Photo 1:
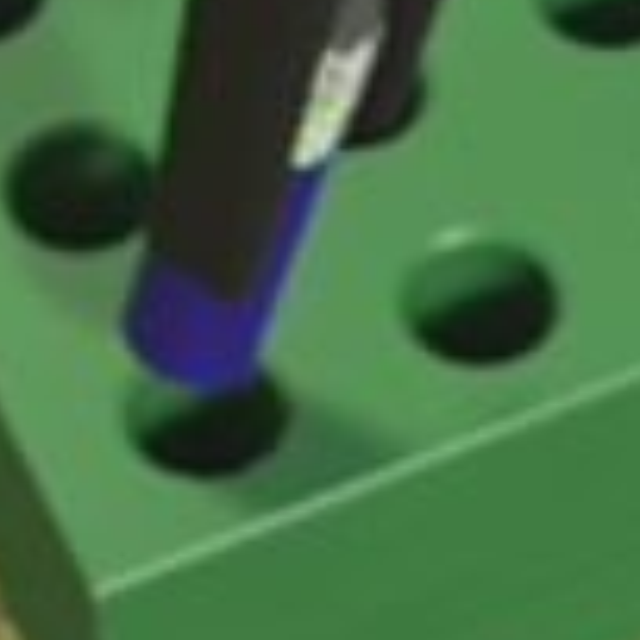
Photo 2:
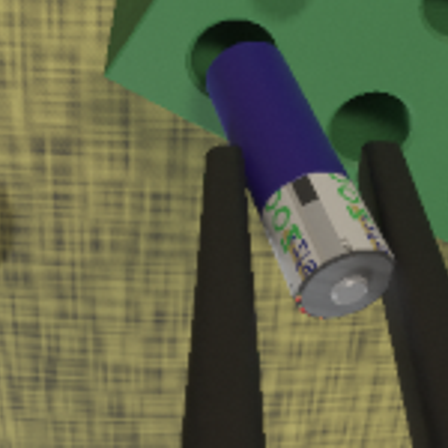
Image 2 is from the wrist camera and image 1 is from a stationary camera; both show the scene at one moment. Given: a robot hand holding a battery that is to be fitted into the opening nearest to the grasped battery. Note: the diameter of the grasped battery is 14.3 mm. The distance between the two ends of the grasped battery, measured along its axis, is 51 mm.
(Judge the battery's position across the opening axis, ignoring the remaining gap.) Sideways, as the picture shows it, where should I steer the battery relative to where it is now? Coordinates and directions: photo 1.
Further right

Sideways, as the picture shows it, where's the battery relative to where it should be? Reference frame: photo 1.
Too far left

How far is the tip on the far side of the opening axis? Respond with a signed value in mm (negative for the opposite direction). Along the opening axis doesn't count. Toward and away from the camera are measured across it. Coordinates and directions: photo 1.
2.3

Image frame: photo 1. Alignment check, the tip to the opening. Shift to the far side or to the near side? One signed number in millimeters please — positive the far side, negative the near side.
-2.3

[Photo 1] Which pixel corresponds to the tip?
(188, 333)

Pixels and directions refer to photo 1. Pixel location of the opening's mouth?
(204, 406)

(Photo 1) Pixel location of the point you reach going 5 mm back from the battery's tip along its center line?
(200, 301)

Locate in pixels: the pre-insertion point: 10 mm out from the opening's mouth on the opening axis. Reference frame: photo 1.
(199, 348)

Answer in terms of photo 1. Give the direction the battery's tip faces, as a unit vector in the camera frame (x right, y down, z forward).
[-0.23, 0.68, 0.70]

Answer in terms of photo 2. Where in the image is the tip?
(245, 73)

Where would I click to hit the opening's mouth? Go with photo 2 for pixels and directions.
(235, 60)

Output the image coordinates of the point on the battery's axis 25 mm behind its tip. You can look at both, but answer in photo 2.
(290, 168)

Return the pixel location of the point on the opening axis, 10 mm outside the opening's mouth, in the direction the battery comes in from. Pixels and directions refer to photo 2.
(238, 85)

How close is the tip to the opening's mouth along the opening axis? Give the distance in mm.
9.6 mm

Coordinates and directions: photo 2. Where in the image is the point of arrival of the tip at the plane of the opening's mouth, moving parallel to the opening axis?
(241, 50)

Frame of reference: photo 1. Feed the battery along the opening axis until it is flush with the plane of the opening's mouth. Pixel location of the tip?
(193, 388)

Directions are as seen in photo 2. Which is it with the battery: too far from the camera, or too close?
Too close to the camera, 1.9 mm.
